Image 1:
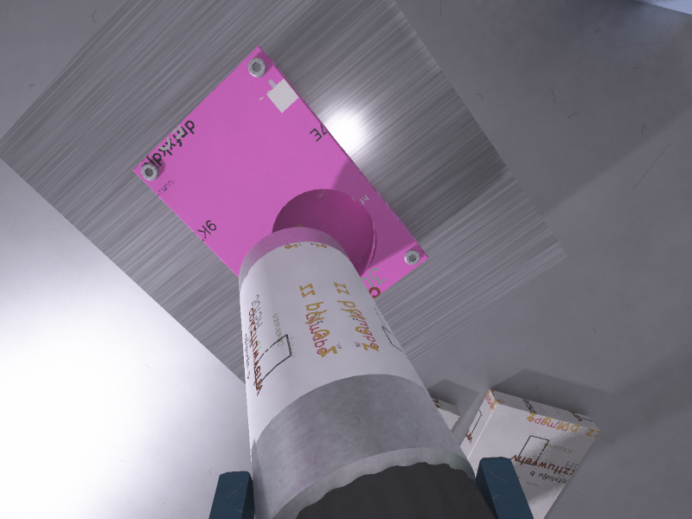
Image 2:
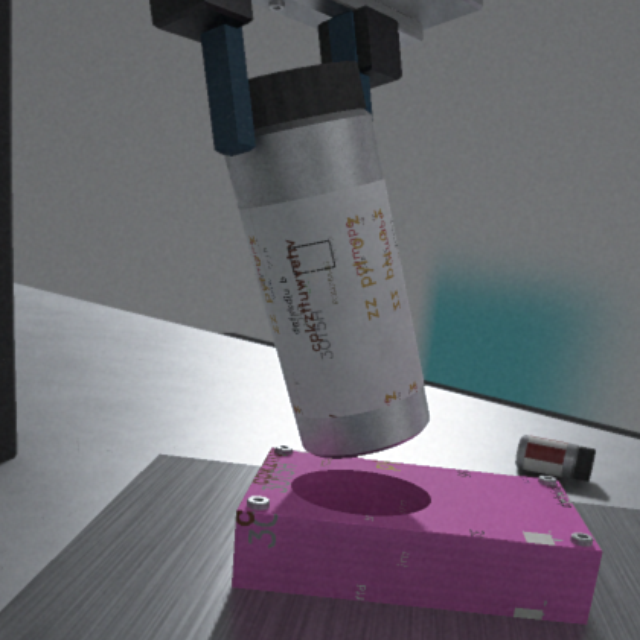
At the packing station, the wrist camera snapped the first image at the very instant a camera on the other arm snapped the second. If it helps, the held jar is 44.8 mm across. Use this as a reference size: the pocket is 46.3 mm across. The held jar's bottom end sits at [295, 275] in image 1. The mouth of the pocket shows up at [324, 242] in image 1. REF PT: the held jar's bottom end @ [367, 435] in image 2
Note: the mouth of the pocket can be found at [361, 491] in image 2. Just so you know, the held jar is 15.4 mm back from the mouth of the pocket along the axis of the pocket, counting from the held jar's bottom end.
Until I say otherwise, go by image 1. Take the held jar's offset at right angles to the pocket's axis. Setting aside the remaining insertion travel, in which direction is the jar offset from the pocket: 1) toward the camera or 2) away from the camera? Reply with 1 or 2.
2

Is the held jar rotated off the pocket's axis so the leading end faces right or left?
Left

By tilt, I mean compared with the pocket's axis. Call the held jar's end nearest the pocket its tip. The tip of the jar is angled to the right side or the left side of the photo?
It is angled to the left side.

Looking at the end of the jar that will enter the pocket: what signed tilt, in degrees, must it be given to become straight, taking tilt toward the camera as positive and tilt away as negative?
-7°

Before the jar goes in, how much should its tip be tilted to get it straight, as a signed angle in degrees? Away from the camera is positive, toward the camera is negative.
+7°
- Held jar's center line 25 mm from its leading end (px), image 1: [306, 311]
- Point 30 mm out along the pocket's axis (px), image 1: [320, 264]
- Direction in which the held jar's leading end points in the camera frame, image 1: [-0.27, -0.47, 0.84]
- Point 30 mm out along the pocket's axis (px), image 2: [371, 402]
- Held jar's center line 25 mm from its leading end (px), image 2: [350, 364]
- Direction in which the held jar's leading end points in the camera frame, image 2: [0.19, 0.89, 0.41]
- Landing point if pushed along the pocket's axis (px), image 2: [362, 477]
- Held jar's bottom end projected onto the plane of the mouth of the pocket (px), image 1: [299, 263]
